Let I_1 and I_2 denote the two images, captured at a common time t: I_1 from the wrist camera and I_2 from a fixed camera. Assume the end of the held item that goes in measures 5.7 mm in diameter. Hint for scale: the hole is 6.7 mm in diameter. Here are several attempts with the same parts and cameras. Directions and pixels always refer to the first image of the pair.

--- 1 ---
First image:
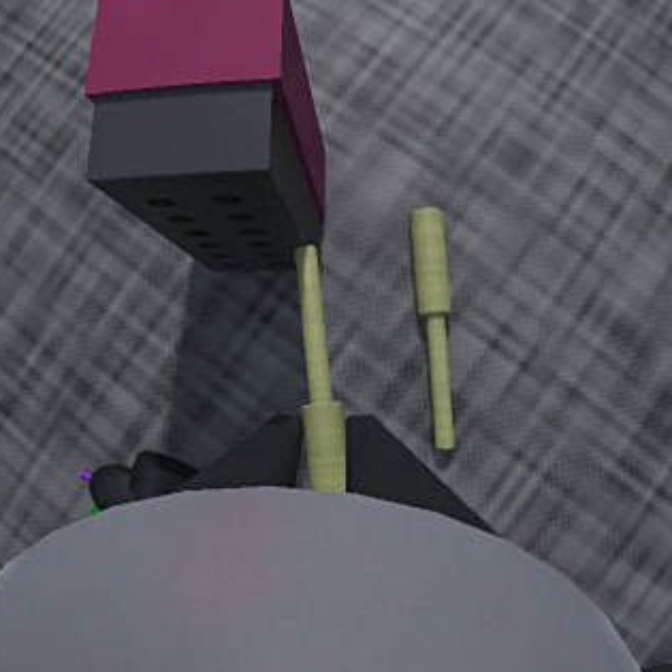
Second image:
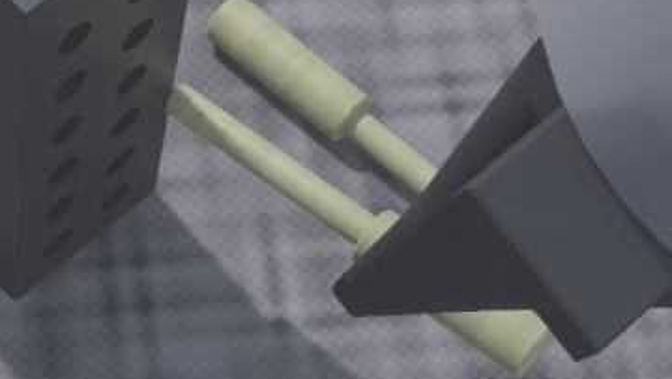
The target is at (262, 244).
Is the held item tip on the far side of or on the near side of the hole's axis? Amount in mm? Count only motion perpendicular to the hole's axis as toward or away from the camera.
Far side, 1.8 mm

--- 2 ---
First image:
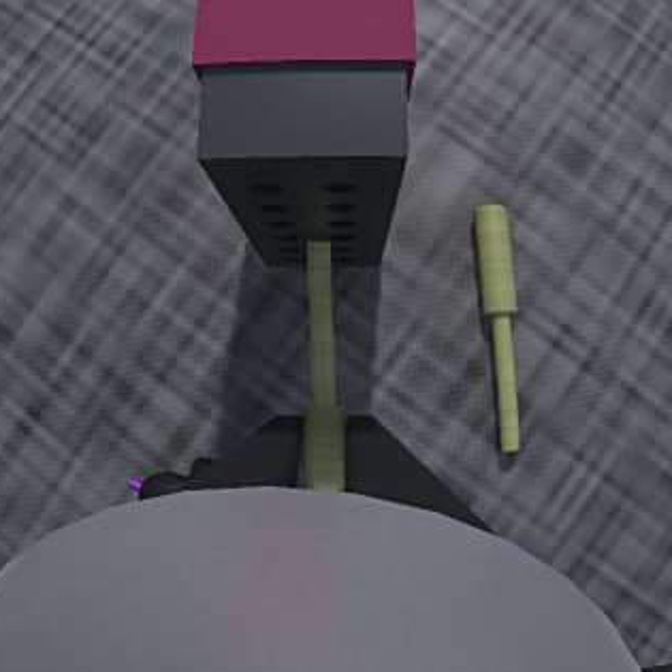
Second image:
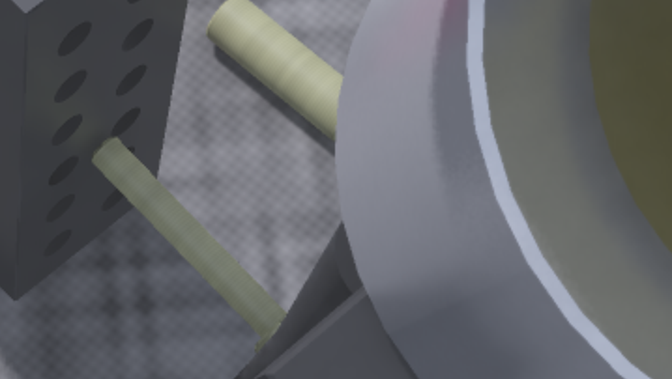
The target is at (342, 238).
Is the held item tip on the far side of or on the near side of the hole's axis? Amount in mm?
Far side, 1.2 mm
